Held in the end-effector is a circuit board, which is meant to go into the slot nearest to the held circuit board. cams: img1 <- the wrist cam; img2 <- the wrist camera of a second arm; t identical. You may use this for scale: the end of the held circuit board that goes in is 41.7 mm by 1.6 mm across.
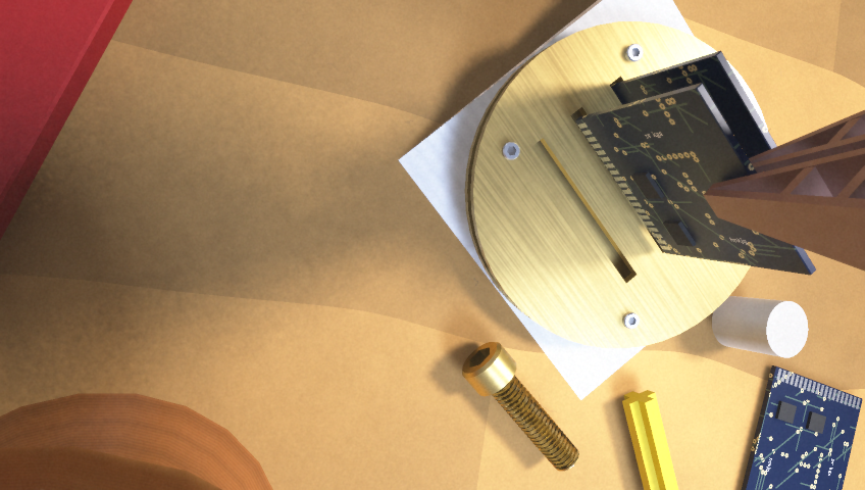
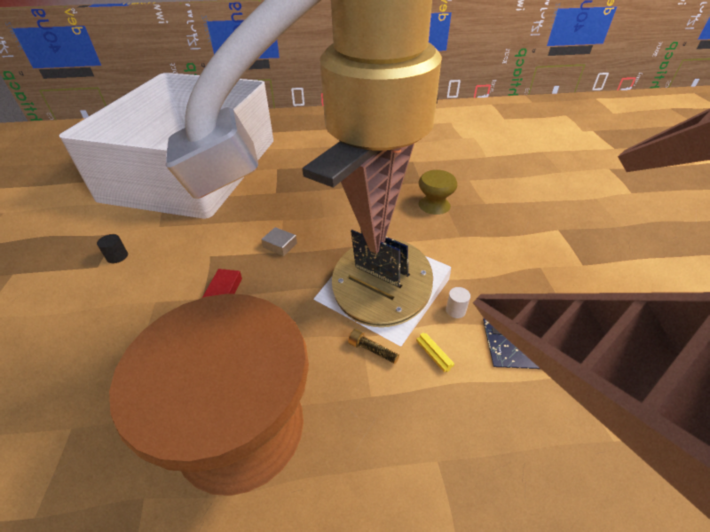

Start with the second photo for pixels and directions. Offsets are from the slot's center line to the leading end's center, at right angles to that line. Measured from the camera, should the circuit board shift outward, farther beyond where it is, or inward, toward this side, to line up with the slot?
Outward
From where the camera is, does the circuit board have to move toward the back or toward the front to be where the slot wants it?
back
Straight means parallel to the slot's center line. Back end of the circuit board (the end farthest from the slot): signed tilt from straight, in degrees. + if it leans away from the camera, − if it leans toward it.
3°
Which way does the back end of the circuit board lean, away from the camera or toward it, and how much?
Away from the camera, 3 degrees.
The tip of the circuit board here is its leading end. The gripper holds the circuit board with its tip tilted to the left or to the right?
The tip is tilted to the left.
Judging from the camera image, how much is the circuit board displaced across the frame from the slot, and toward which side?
1 mm toward the left
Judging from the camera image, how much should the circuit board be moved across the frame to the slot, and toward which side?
1 mm toward the right
